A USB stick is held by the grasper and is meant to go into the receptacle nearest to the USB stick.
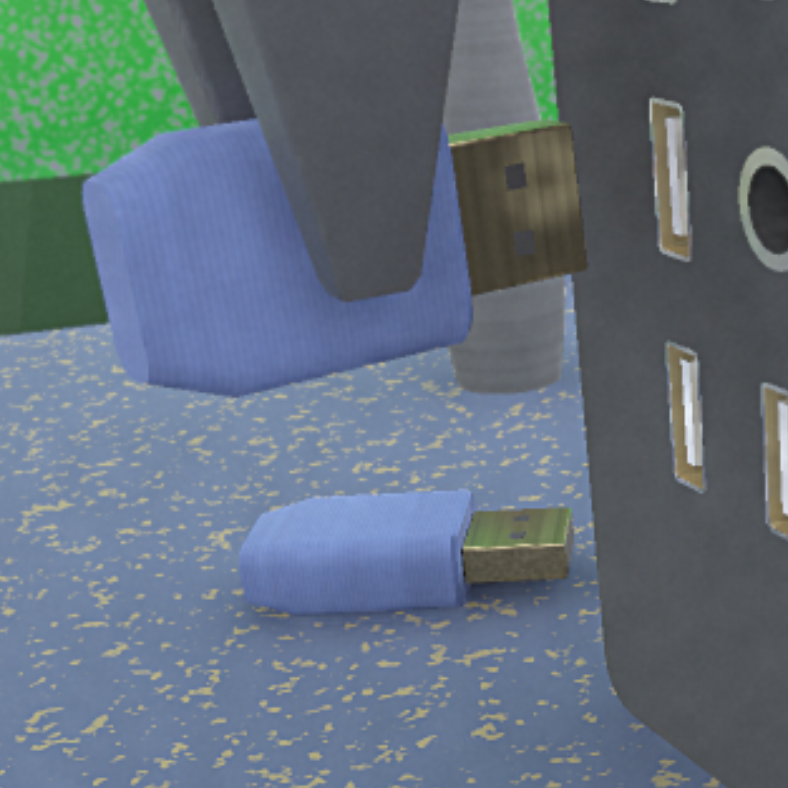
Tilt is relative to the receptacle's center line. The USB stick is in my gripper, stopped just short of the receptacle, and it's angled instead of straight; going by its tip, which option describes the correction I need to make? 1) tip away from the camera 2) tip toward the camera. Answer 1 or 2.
2
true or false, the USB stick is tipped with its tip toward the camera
false
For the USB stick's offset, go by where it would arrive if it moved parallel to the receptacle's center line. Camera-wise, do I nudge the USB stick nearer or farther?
nearer
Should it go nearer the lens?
Yes
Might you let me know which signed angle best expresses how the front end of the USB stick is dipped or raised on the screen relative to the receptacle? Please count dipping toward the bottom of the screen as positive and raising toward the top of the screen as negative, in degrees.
-2°
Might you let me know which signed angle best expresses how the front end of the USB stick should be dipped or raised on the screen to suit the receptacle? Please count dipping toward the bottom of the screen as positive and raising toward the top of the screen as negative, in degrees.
+2°
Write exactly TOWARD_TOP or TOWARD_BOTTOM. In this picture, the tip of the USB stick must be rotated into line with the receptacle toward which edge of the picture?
TOWARD_BOTTOM
